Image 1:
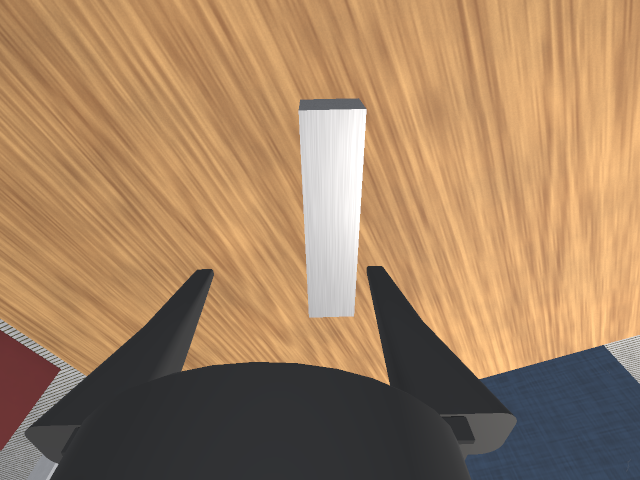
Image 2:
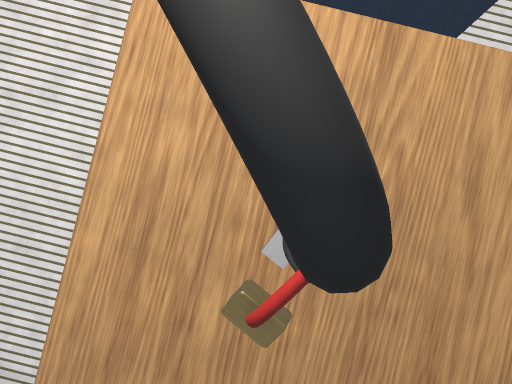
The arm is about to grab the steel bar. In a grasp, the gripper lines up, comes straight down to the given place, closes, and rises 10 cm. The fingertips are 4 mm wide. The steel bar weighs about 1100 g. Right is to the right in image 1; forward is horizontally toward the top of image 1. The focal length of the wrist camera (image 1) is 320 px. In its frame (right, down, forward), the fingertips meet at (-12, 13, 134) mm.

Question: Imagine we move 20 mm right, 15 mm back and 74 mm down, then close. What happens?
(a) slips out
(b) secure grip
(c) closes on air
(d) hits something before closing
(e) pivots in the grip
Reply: b
